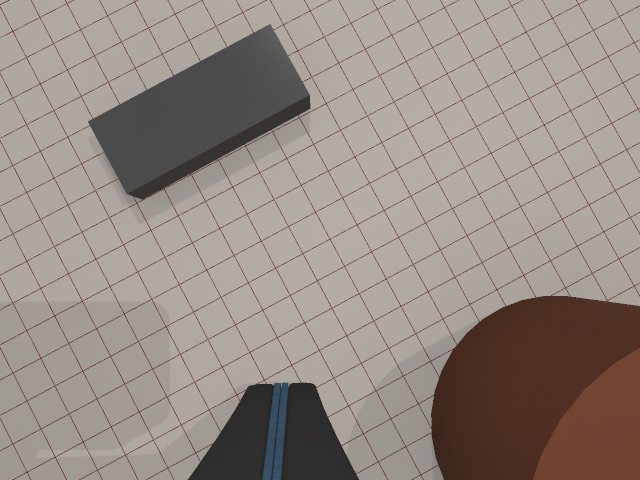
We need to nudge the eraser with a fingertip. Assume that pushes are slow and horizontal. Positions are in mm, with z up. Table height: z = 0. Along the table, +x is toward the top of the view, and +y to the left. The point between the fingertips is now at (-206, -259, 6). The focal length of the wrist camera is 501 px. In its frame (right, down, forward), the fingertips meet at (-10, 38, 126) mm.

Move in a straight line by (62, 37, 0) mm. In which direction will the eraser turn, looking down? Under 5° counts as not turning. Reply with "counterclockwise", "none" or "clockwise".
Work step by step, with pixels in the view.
The push goes from (281, 389) to (138, 144).
In the view, it goes mostly up.
The center of mass is at (204, 114).
The push's line passes left of the center of mass.
Pushing up, left of the center of mass, turns it clockwise.
Answer: clockwise
